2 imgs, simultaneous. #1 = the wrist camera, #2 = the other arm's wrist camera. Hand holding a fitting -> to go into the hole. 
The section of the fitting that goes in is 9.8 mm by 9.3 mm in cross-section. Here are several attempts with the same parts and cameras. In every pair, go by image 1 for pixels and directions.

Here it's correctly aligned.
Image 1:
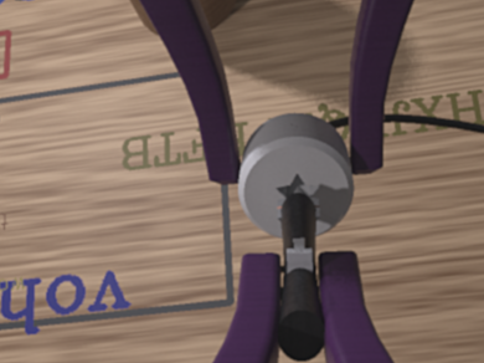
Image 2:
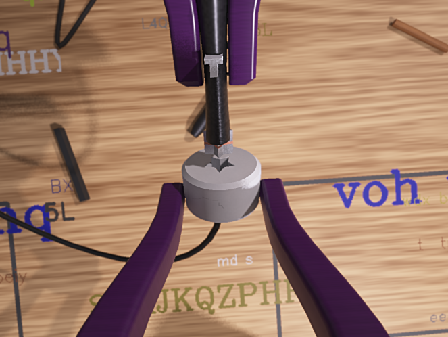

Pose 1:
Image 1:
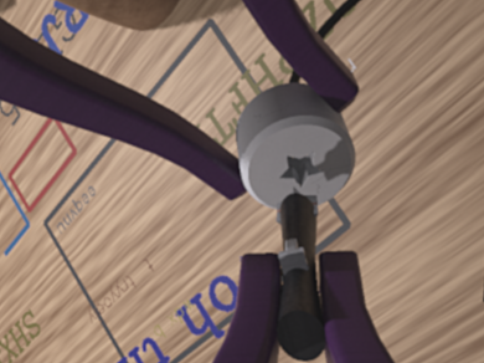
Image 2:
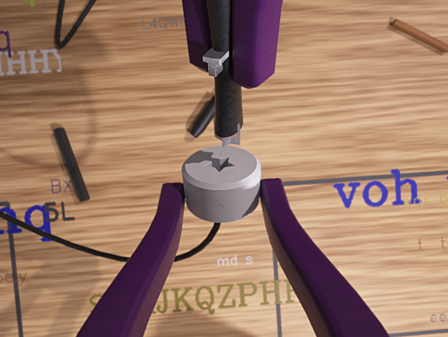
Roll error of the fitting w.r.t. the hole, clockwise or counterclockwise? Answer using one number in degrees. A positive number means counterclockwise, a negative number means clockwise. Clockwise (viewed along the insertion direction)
-27
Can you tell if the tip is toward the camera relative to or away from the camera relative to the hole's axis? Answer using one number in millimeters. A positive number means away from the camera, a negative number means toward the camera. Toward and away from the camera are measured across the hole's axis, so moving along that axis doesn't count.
2

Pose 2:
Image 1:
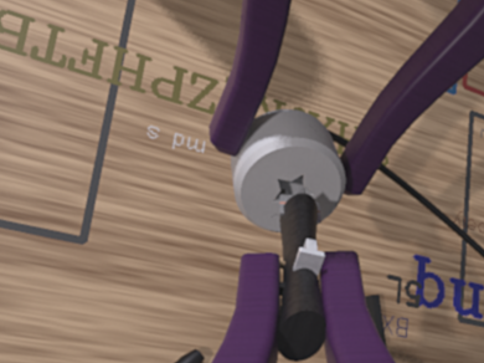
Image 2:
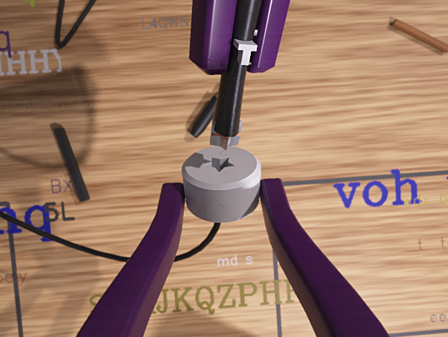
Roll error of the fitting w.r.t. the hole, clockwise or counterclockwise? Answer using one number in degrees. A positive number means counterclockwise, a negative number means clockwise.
14
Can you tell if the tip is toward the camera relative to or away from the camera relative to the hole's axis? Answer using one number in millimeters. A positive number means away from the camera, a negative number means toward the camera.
-3

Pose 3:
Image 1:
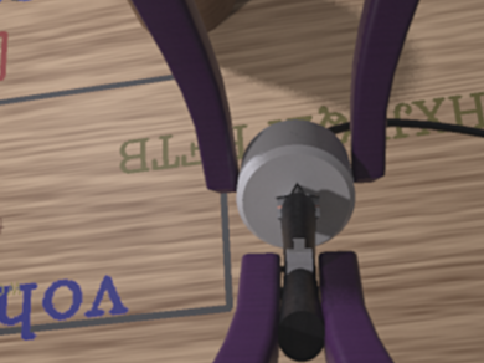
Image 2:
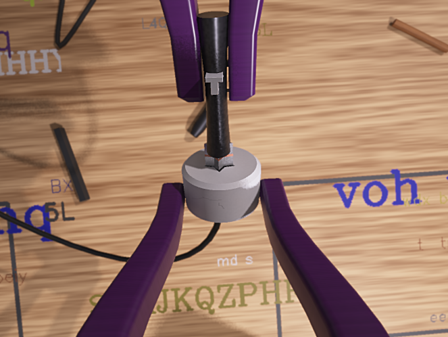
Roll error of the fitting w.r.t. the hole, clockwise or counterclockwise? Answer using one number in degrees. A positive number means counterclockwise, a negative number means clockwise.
0
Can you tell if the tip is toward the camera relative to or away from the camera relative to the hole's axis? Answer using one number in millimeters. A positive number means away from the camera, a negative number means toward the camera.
0

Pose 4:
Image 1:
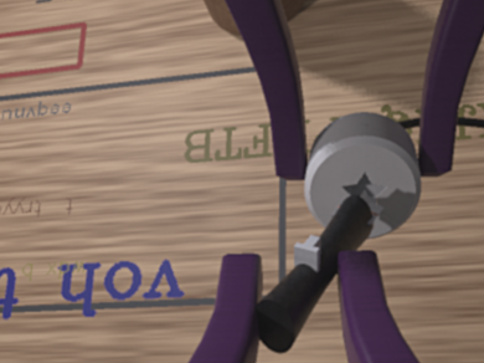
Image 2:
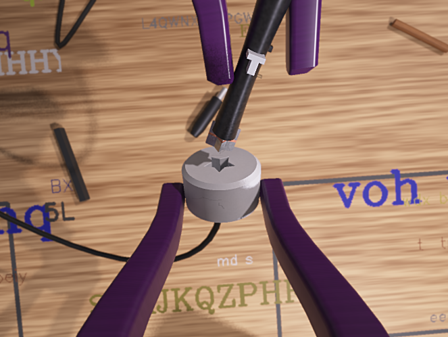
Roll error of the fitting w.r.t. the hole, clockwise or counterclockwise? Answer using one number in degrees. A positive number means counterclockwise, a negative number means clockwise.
0
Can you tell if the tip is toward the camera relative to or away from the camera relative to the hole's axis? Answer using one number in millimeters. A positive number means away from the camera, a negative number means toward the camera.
0

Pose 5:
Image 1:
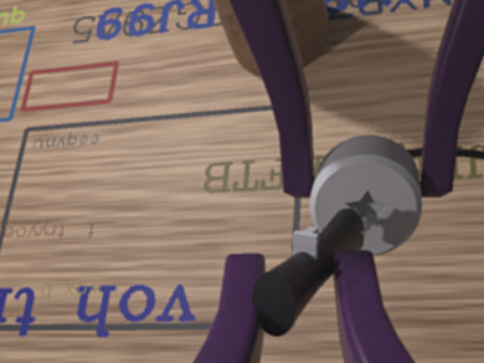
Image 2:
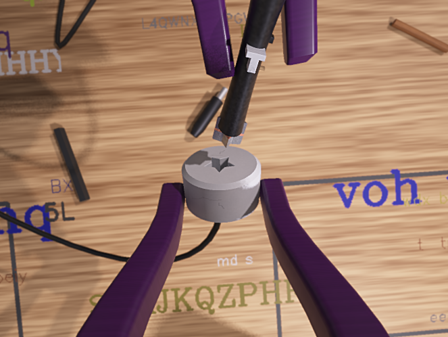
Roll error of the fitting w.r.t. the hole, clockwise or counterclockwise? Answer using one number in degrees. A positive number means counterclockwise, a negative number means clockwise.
0
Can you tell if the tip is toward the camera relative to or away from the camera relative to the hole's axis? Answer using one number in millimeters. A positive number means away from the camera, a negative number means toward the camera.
0
